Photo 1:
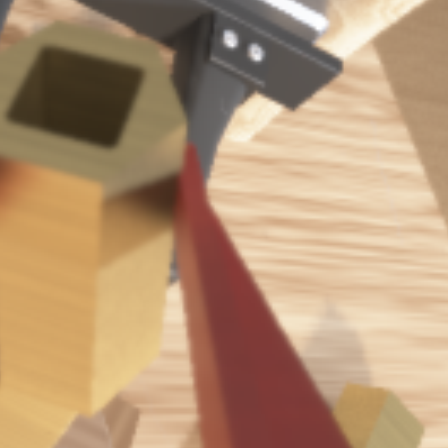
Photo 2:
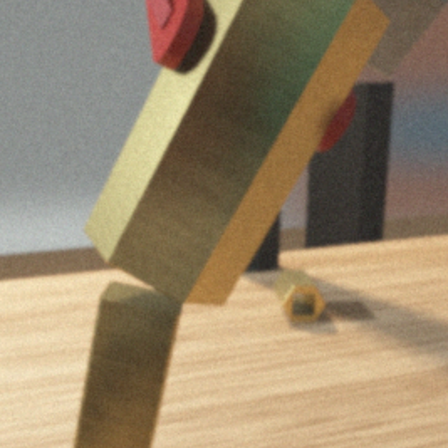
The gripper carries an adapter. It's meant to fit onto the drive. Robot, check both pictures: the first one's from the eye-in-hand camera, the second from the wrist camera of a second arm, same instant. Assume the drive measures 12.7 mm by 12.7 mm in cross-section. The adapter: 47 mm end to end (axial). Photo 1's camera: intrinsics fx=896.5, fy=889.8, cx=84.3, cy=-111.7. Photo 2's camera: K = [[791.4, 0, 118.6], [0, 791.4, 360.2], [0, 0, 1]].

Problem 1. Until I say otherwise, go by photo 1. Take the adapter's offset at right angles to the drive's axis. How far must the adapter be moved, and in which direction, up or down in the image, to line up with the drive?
1.8 mm up
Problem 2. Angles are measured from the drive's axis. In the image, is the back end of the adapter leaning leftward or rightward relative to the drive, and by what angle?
Leftward, 16°
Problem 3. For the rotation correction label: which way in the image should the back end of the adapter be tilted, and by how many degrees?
Right, 16°
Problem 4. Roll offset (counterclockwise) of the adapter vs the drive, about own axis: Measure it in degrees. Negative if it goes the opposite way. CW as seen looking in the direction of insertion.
0
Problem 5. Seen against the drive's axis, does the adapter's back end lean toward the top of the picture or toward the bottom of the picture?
Up
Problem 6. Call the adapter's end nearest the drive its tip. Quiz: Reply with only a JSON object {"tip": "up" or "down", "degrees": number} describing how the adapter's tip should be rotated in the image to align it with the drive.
{"tip": "up", "degrees": 5}
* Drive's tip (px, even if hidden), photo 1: (71, 329)
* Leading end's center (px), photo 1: (71, 327)
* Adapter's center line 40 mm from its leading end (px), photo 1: (76, 136)
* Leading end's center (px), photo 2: (153, 269)
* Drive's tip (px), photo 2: (143, 296)
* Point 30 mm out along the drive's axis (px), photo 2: (182, 101)
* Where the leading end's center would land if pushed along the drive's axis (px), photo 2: (147, 294)
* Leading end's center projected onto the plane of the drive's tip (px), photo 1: (63, 340)
